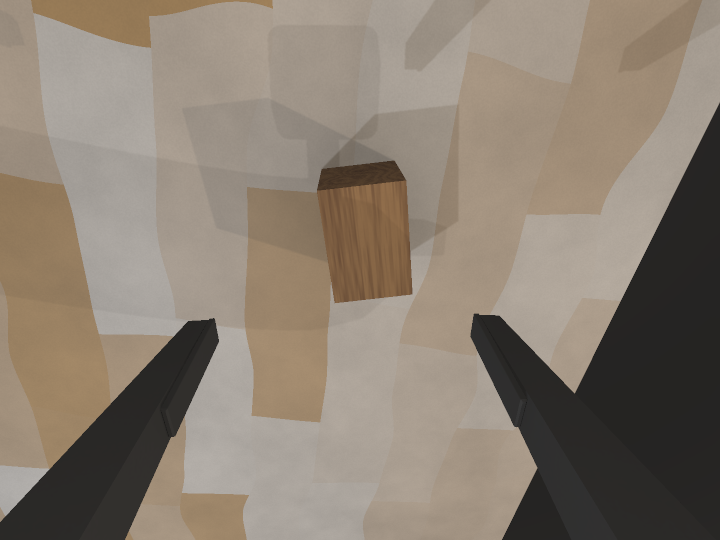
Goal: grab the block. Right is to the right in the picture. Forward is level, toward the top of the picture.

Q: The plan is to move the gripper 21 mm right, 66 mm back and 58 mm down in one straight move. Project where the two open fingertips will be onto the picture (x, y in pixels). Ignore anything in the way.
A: (318, 371) and (462, 367)

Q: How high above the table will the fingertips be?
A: 44 mm

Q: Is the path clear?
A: Yes.

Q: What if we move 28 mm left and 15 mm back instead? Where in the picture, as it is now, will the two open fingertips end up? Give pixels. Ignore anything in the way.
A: (126, 375) and (369, 369)

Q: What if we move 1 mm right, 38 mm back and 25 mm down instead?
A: (254, 375) and (441, 371)
